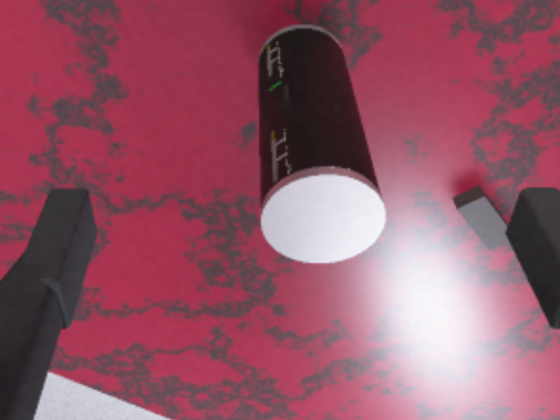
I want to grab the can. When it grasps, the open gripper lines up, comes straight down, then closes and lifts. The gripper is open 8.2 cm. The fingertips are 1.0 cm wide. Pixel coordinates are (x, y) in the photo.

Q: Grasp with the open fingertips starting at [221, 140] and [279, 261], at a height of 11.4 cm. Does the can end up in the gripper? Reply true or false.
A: false
